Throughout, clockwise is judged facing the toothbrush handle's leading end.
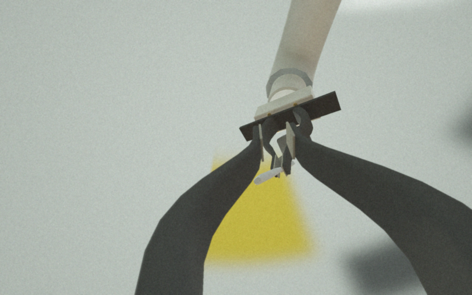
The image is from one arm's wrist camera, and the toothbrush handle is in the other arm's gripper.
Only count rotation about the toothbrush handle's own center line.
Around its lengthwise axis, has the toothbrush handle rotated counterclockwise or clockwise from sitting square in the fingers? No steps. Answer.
counterclockwise
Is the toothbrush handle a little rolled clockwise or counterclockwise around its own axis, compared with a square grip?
counterclockwise
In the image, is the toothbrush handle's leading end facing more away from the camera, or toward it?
toward
